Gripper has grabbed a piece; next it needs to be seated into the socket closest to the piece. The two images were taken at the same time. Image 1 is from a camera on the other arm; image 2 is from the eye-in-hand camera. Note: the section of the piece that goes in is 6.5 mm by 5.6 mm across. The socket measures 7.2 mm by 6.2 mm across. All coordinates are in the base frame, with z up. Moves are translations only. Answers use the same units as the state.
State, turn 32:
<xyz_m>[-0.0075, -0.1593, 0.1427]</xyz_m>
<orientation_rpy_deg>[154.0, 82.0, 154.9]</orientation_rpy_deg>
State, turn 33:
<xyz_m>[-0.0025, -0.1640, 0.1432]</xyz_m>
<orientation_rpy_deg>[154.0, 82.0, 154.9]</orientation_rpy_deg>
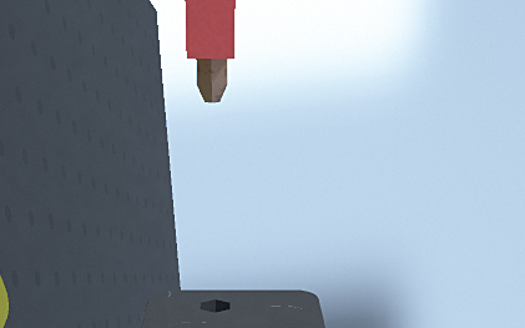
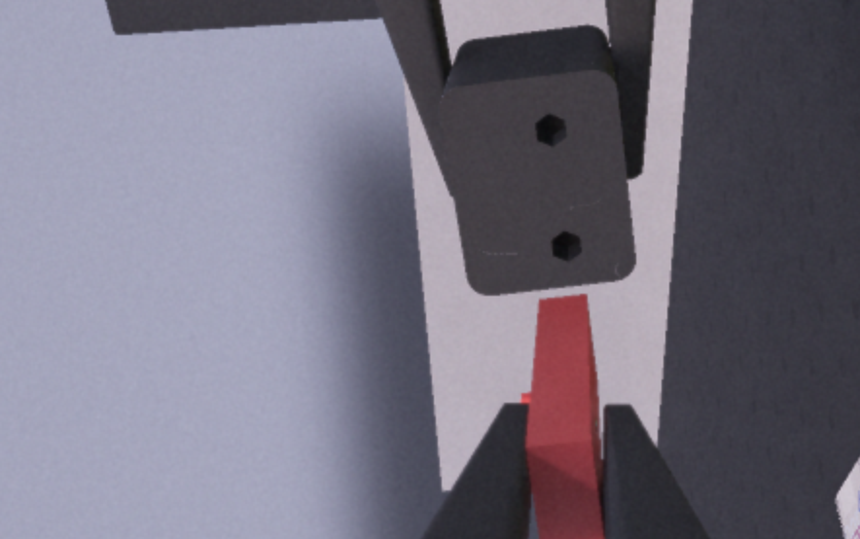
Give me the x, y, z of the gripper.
[-0.0025, -0.1640, 0.1432]
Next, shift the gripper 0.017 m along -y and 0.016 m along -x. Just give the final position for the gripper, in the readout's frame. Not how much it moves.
[-0.0185, -0.1810, 0.1432]
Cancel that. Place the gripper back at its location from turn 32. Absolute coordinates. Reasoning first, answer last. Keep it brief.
Now at [-0.0025, -0.1640, 0.1432]
Move by [-0.0050, 0.0047, -0.0005]
x: -0.0025 - 0.0050 = -0.0075
y: -0.1640 + 0.0047 = -0.1593
z: 0.1432 - 0.0005 = 0.1427
Answer: [-0.0075, -0.1593, 0.1427]
